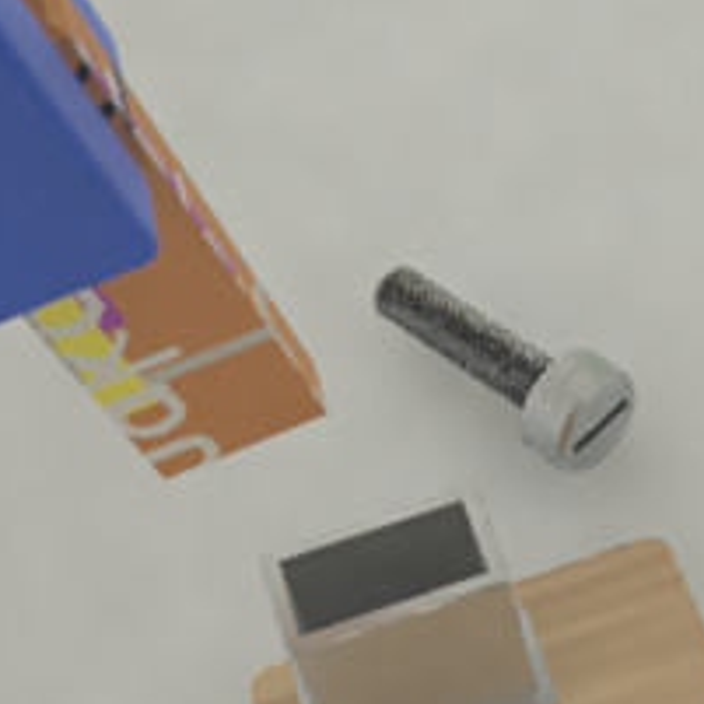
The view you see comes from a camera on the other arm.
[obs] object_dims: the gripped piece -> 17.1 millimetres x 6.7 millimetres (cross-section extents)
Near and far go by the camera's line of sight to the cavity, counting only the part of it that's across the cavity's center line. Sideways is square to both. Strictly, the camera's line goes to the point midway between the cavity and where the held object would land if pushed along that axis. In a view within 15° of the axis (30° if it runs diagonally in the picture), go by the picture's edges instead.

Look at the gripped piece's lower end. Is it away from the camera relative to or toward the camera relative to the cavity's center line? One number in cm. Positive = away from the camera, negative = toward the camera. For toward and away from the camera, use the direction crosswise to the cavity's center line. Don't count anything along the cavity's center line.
0.86
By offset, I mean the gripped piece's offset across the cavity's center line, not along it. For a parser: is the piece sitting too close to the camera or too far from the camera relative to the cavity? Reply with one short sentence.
It is too far from the camera.
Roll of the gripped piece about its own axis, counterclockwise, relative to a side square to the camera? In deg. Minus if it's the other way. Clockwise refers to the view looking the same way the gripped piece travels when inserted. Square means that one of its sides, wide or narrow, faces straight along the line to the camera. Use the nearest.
-18.0
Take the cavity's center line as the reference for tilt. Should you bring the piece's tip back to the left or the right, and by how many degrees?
The left, 9.8°
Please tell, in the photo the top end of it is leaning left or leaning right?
left
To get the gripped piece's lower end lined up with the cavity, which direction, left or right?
right
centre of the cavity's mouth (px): (383,566)
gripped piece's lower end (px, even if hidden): (244,426)
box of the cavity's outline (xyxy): [277, 499, 489, 637]
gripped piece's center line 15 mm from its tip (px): (177,339)
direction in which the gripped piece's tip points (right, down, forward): [0.20, 0.52, 0.83]
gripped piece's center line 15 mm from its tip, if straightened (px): (204,328)
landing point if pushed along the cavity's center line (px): (288,532)
